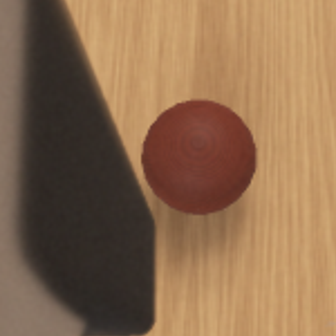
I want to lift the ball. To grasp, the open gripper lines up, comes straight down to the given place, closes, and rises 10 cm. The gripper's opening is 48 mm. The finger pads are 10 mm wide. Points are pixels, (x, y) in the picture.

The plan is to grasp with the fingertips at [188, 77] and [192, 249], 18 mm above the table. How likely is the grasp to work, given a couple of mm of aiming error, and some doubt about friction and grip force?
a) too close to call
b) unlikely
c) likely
c
